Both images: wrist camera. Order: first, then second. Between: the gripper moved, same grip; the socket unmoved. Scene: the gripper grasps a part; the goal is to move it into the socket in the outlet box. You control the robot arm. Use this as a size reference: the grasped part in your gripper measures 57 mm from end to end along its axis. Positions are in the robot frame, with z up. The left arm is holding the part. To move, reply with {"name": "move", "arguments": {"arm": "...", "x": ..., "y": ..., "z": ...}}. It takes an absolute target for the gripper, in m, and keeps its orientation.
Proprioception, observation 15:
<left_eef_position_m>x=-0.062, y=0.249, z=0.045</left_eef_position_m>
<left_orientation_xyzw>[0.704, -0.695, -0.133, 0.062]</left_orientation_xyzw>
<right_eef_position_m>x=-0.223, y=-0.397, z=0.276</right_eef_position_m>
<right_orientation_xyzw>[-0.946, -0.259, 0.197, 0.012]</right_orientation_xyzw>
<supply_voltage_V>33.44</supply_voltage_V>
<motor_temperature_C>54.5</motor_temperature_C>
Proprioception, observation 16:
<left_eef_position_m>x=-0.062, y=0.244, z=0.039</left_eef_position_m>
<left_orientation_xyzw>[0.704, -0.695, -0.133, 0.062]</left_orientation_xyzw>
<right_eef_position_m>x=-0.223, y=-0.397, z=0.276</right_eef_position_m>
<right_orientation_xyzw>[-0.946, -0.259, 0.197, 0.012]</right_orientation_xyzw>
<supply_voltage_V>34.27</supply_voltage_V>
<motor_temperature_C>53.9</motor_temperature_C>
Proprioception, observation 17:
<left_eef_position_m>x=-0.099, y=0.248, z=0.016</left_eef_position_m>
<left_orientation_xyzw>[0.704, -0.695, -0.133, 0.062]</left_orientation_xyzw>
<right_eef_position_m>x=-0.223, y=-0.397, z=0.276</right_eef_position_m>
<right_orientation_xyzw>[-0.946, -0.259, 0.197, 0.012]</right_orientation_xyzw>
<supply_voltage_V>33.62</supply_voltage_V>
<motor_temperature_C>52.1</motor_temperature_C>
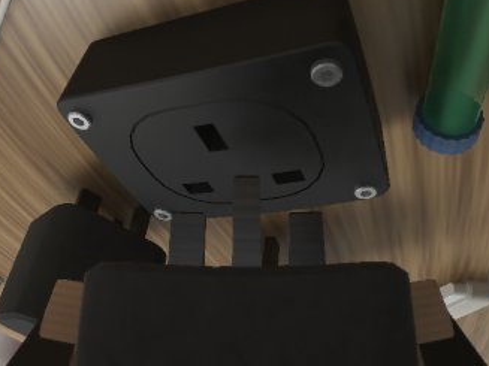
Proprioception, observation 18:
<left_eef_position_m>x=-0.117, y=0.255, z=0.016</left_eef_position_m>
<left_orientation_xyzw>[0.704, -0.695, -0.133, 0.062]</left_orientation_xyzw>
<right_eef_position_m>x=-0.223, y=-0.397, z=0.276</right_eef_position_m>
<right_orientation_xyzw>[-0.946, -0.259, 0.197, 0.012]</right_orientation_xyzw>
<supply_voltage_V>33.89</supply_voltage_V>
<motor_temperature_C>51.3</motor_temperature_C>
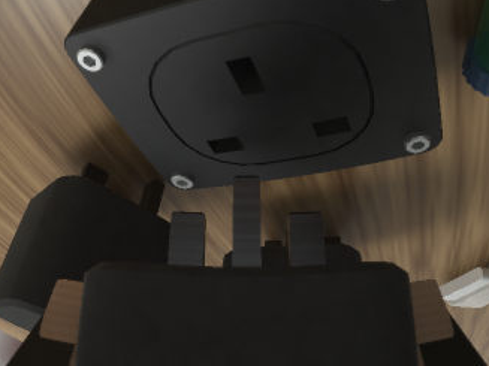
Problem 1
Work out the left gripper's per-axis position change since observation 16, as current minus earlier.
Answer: x=-0.055, y=0.011, z=-0.023
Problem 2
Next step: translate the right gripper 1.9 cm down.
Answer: {"name": "move", "arguments": {"arm": "right", "x": -0.223, "y": -0.397, "z": 0.257}}
